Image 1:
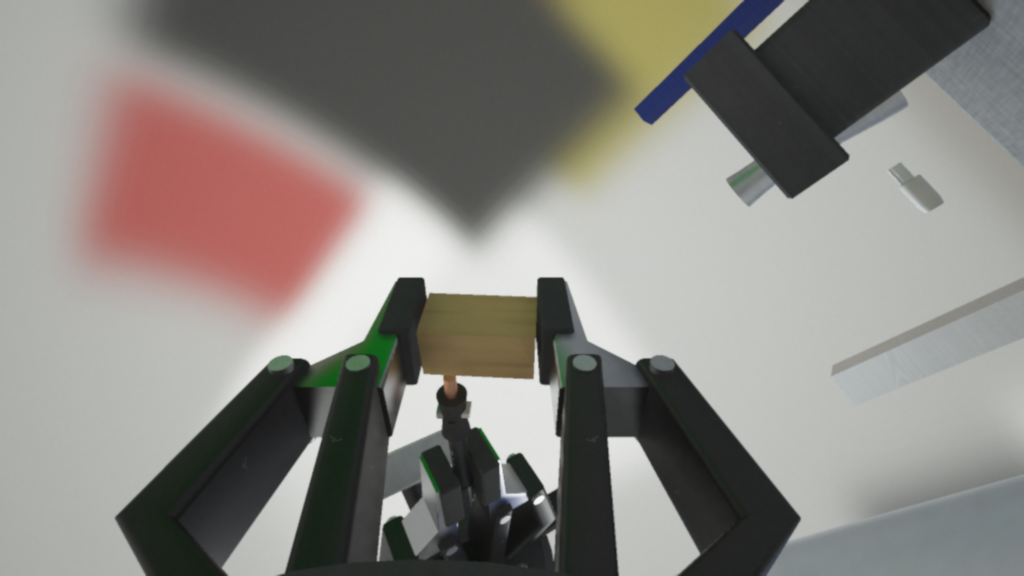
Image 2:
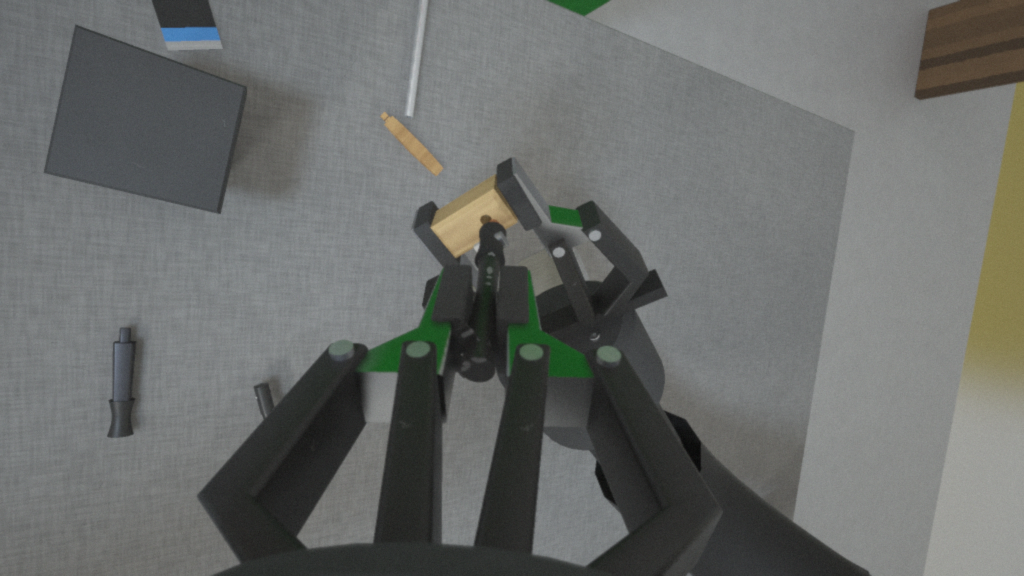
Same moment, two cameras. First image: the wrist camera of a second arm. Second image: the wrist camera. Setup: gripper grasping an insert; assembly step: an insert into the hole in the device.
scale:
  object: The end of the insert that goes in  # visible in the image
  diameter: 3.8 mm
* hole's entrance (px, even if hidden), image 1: [461, 358]
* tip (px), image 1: [449, 376]
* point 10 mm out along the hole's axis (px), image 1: [464, 383]
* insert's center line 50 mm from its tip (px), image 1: [461, 473]
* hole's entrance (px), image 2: [486, 220]
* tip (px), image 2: [493, 223]
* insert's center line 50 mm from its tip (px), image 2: [484, 313]
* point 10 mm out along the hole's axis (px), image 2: [484, 233]
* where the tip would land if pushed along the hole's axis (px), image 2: [494, 213]
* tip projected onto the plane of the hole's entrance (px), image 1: [446, 356]
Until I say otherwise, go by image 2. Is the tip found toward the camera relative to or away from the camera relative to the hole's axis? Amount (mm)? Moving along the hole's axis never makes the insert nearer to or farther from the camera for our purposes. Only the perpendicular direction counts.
toward, 3.0 mm
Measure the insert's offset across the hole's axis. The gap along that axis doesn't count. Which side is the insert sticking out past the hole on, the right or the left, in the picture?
right
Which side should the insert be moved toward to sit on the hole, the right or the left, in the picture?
left
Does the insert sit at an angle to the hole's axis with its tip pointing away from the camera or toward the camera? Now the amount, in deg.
0 degrees
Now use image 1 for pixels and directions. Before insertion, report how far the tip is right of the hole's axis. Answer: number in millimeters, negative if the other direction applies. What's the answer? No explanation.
-3.9
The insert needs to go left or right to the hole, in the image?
Right
